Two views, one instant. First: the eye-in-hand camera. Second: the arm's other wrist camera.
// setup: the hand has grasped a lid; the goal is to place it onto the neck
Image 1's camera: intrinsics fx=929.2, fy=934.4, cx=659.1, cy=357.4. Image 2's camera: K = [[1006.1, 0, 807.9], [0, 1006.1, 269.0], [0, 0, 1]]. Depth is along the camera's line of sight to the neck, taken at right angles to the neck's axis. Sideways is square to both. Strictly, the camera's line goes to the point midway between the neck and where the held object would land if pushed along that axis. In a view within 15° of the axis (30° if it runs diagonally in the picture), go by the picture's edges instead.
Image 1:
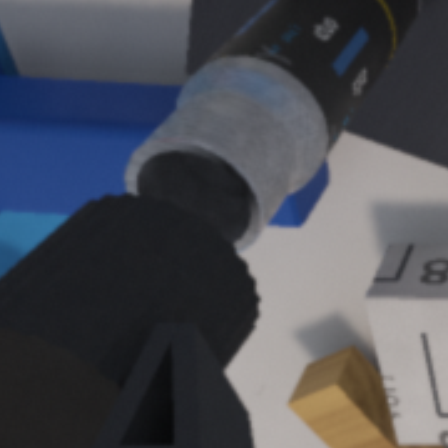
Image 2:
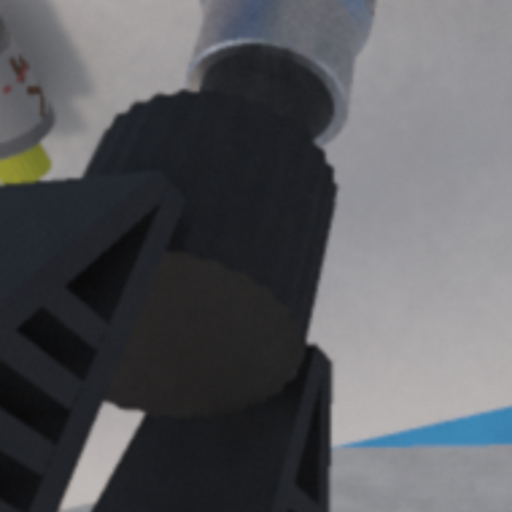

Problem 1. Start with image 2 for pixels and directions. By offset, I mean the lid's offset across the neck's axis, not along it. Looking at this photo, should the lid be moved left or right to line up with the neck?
It should be moved right.

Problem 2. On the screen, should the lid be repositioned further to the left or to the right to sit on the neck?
It should be repositioned further to the right.

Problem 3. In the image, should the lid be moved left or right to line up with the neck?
Right

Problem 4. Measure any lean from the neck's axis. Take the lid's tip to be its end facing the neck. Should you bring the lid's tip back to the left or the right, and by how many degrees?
The left, 3°

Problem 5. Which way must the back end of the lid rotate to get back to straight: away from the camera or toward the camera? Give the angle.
Away from the camera, 3°

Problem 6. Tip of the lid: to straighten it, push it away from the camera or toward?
Toward

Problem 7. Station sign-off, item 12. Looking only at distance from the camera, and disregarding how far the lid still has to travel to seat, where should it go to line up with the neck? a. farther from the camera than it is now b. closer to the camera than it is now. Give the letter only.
b

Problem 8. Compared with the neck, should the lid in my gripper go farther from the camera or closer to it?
It should go closer to the camera.
